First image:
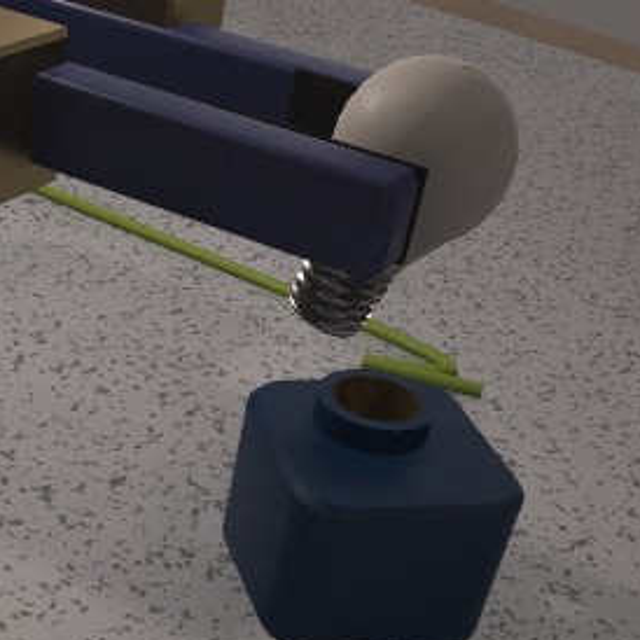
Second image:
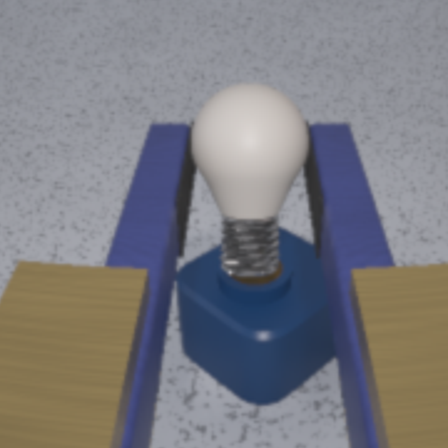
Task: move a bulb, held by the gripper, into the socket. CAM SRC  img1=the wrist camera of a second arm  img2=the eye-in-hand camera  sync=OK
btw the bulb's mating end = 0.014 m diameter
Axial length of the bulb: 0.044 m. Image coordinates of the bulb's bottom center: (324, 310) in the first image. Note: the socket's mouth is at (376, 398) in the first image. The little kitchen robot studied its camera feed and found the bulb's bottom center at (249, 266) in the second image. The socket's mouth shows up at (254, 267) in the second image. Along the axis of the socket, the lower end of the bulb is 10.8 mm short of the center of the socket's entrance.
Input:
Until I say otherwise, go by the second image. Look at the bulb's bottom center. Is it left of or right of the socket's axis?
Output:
left
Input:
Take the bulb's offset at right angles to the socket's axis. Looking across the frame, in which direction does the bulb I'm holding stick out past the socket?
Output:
To the left.
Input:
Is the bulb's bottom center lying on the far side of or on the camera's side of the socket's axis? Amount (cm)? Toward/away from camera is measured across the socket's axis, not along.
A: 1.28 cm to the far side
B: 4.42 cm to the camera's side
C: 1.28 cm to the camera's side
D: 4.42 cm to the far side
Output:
C
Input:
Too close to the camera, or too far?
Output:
Too close.
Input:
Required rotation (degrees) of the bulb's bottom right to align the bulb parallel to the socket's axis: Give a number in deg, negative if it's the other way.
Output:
-0.2
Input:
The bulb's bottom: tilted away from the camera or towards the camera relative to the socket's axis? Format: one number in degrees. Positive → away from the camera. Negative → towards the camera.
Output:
-18.4
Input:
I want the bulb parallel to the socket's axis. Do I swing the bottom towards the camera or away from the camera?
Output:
away
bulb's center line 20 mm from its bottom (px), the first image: (386, 210)
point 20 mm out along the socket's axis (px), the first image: (406, 286)
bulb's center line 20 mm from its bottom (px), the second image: (249, 185)
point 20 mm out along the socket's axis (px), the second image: (255, 205)
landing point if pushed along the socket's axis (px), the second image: (249, 299)
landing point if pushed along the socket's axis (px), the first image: (310, 368)
